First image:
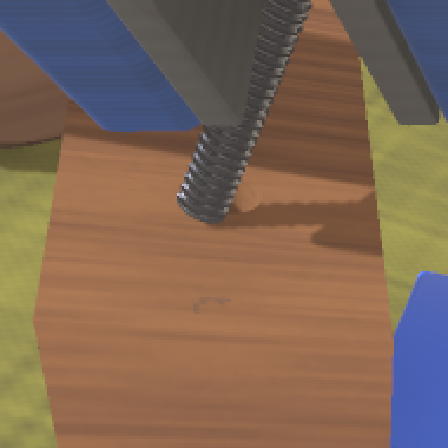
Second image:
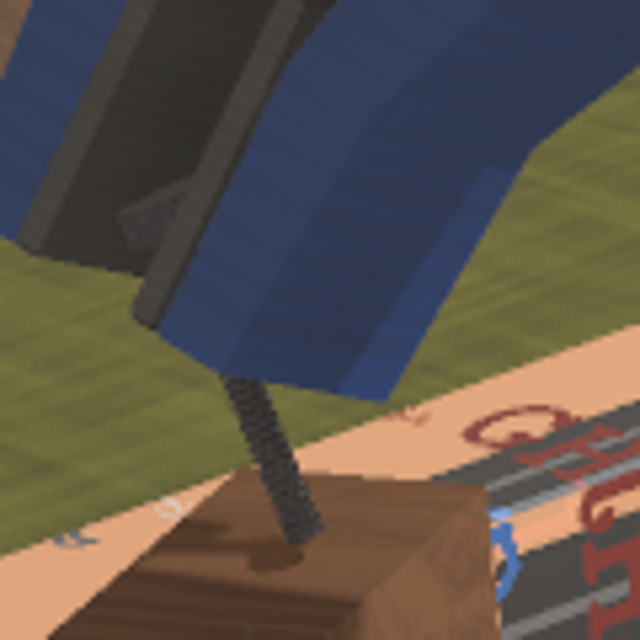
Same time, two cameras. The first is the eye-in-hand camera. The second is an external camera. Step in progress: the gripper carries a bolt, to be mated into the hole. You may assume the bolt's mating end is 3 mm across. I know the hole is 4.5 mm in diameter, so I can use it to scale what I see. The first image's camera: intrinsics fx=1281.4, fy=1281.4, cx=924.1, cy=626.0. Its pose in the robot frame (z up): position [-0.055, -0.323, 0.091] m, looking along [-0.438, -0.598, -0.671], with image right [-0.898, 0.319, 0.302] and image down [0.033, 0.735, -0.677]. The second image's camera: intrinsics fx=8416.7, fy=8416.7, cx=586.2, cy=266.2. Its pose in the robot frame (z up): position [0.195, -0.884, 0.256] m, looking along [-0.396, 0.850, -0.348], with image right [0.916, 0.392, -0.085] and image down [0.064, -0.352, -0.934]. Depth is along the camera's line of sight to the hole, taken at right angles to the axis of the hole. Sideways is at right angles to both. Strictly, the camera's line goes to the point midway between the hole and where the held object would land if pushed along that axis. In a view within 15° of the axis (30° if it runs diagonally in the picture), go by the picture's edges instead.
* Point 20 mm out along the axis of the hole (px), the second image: (242, 286)

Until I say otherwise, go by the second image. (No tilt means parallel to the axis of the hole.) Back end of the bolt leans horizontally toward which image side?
Left

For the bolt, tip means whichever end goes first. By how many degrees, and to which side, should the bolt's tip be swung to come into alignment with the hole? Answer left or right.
16 degrees, left
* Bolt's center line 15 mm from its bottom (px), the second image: (224, 336)
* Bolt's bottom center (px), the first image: (200, 209)
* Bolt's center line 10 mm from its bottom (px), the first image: (251, 80)
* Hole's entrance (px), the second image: (271, 559)
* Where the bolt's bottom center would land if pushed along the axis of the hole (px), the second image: (306, 544)

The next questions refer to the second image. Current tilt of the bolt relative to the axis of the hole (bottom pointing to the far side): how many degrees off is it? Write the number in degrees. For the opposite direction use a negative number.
-12

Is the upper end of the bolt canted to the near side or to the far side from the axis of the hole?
Far side

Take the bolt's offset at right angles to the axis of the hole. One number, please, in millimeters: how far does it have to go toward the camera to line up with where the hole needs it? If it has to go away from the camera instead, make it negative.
+2.1 mm

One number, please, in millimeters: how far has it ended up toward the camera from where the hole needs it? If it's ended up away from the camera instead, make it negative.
-2.1 mm
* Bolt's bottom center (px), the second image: (306, 536)
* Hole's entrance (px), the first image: (223, 194)
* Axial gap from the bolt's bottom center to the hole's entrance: 0.6 mm
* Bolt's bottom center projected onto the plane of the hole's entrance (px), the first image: (201, 217)
